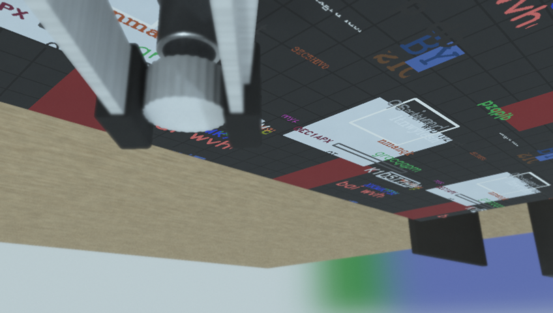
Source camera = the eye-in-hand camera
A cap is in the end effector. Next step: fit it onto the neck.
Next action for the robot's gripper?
It's lined up and straight, so push it straight on.

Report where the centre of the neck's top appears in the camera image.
(189, 53)

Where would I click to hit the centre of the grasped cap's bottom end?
(188, 77)

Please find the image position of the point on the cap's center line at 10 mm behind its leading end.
(186, 107)

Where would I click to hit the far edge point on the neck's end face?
(188, 70)

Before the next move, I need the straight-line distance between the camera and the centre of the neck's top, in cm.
14.7 cm

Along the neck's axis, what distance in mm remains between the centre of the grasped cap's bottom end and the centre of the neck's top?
8.4 mm

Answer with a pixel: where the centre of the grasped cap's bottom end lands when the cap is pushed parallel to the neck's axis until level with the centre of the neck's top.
(189, 53)

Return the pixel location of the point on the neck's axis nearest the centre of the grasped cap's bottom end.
(188, 77)
